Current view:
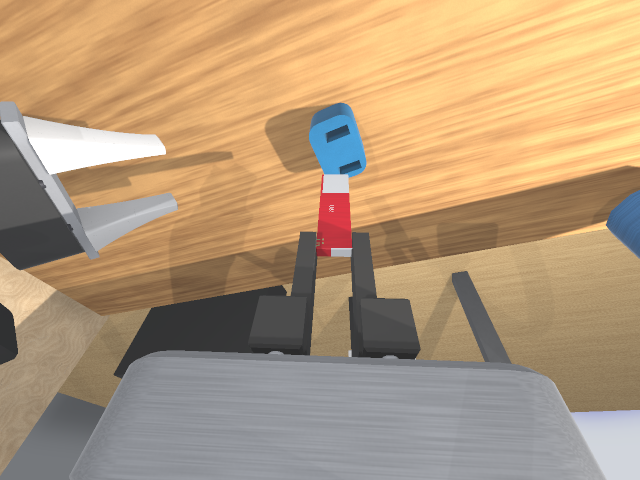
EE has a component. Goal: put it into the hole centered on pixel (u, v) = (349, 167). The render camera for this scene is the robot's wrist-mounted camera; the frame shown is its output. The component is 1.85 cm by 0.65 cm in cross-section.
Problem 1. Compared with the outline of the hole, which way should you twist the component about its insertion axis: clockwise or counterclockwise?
Twist it counterclockwise.

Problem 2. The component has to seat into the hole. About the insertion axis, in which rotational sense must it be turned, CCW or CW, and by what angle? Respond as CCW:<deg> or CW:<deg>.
CCW:21

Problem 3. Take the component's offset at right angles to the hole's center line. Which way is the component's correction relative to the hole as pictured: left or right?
Right

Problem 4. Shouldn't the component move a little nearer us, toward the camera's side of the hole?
No

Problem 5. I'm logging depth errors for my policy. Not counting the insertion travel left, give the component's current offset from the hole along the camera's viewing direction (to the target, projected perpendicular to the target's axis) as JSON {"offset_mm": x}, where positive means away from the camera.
{"offset_mm": -16}

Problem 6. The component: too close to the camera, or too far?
Too close
